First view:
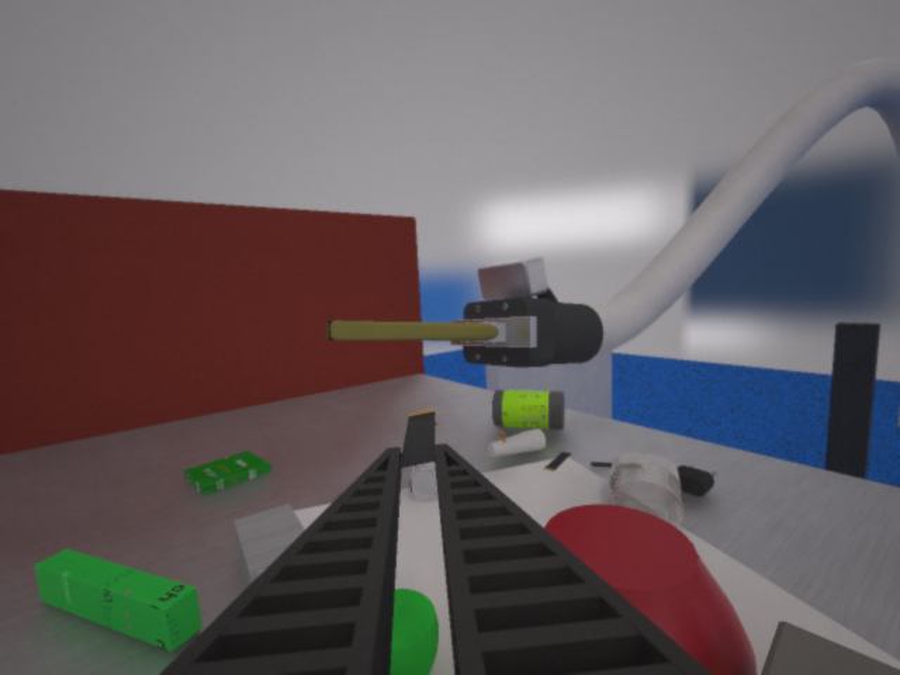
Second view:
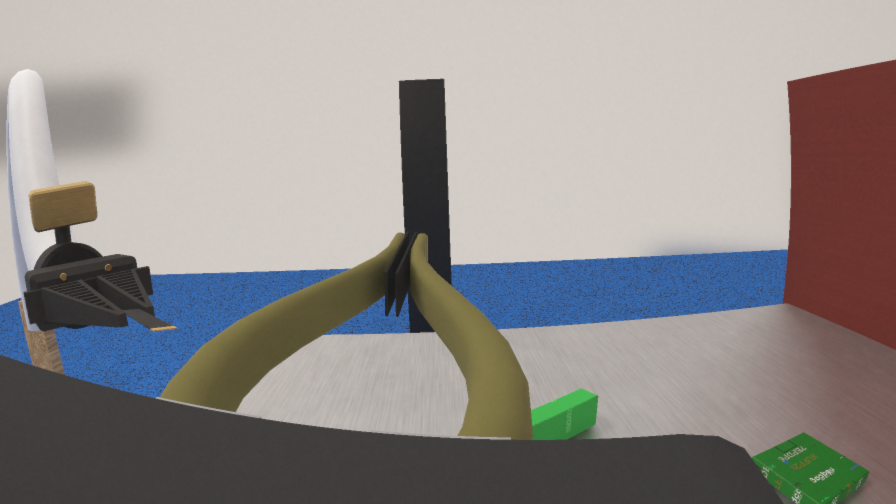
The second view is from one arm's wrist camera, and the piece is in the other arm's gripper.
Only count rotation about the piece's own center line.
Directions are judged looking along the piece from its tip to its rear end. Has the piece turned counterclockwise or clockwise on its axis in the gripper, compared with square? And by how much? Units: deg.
8 deg clockwise
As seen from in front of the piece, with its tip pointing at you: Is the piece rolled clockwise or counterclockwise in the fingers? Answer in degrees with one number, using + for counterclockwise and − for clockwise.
-8
